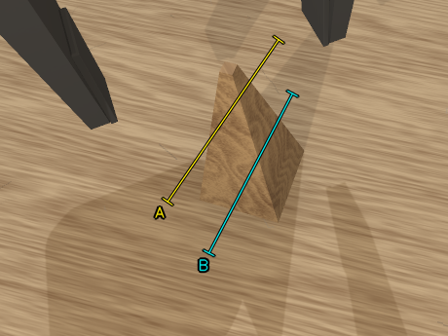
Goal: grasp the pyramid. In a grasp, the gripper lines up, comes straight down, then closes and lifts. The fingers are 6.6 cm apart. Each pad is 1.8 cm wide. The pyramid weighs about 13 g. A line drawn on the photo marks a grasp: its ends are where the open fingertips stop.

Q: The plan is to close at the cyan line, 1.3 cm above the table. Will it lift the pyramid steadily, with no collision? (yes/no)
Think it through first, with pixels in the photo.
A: Open fingertips: [208, 253] and [292, 93]
Way in: clear.
The fingers overlap it by 5.2 cm from their tips.
Width at the pads: 2.4 cm
Once gripped, the pads press on it about 10° from head-on.
Weight: about 13 g
Center of mass: [247, 150], 0.3 cm horizontally from the middle of where it's gripped
The pads can hold that.
Answer: yes
